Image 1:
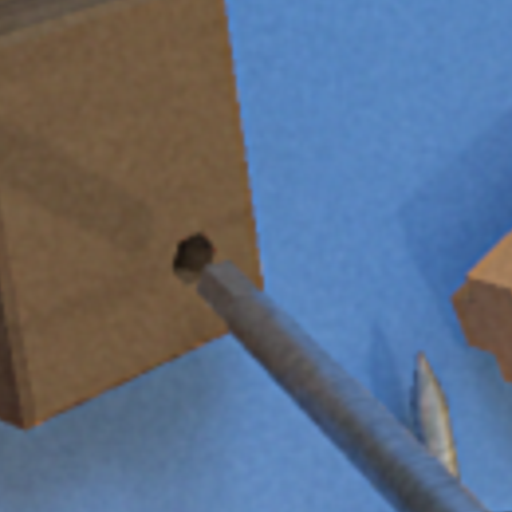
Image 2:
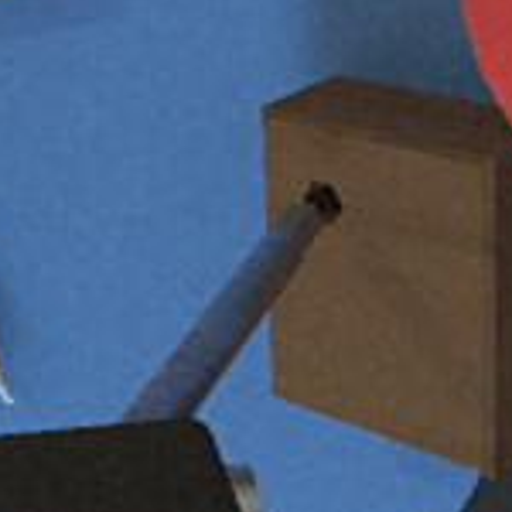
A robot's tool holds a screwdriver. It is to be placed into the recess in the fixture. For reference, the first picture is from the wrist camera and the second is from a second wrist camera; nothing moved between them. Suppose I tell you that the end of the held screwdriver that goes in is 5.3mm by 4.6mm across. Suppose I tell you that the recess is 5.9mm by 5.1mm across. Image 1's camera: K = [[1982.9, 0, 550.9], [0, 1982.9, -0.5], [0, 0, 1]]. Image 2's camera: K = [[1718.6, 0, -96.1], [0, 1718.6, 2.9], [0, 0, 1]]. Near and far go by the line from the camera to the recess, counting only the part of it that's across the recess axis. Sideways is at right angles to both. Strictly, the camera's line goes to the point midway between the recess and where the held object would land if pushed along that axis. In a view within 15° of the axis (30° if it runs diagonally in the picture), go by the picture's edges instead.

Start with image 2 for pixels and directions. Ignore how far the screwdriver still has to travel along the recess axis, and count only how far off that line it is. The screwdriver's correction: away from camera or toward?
Away from the camera.
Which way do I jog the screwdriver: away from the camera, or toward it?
away
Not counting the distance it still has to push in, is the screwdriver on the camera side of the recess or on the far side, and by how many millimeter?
On the camera side, 2.0 mm.
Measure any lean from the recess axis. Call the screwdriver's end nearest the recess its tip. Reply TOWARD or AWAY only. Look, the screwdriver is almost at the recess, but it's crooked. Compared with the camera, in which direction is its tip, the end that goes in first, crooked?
AWAY
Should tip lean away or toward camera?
toward
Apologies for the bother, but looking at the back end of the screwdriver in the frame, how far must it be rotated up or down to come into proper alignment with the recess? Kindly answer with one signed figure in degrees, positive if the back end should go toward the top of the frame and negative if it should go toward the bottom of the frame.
+11°
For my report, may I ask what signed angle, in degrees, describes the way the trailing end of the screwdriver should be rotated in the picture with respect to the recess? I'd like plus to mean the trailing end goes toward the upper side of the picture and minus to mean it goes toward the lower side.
+11°
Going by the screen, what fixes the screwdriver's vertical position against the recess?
Bring it higher
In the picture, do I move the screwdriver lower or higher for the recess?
Move it higher in the picture.
